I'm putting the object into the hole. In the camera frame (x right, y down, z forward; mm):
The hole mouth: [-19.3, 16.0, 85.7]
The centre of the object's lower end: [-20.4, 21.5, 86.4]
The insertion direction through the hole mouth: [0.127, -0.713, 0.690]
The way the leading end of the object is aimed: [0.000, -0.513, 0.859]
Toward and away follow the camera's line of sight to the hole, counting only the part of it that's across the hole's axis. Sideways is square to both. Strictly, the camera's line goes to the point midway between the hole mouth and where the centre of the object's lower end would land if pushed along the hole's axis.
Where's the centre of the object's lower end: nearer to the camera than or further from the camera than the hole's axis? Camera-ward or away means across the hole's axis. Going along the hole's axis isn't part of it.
further

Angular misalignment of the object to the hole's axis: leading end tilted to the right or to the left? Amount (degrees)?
left, 2°

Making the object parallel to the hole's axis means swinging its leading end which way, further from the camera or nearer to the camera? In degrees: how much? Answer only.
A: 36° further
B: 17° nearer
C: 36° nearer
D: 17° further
B

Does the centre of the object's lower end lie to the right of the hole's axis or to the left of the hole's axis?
right
